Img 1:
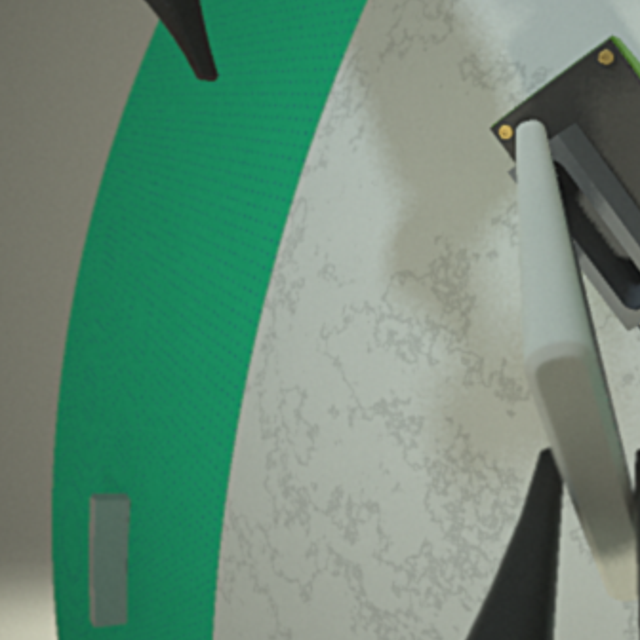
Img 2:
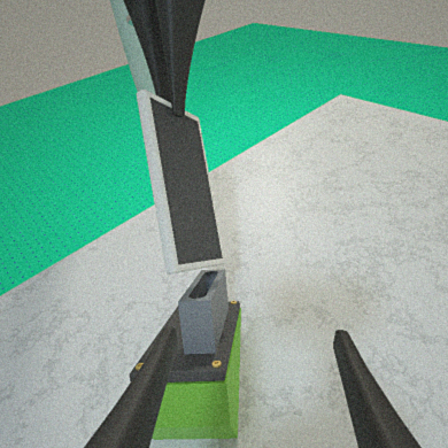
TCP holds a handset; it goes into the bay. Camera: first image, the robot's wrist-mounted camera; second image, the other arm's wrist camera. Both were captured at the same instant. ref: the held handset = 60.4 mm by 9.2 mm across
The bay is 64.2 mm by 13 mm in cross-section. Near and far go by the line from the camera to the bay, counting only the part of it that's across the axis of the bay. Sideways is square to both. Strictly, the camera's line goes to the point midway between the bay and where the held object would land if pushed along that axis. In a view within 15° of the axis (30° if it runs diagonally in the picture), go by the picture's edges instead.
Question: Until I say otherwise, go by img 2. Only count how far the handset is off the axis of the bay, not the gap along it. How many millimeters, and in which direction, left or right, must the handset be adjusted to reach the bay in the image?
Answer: 3 mm, right

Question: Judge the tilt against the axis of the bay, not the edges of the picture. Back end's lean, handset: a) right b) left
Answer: b

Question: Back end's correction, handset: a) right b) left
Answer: a

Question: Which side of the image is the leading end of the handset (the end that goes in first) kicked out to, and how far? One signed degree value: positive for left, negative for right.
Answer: -4.0°

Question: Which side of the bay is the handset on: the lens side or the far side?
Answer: the lens side

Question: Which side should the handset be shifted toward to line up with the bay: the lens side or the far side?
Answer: the far side

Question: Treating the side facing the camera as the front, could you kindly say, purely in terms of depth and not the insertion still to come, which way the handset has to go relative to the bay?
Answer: Toward the back

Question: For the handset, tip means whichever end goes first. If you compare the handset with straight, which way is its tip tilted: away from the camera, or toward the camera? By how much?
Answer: Toward the camera, 15.7 degrees

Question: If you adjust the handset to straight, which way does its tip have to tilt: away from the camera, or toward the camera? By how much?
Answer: Away from the camera, 15.7 degrees
